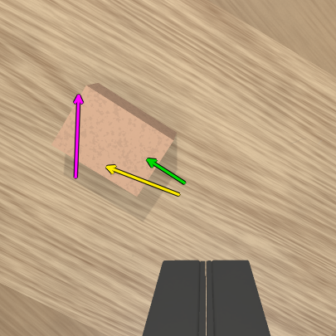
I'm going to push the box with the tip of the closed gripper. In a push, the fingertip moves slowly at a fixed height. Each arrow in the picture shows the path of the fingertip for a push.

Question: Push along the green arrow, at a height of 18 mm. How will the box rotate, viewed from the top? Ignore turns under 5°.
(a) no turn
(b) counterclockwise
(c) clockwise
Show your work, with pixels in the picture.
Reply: The push goes from [184, 182] to [148, 159].
In the picture, it goes mostly left.
The center of mass is at [117, 138].
The push's line passes through the center of mass.
Pushing left, through the center of mass, slides it with almost no turn.
Answer: a
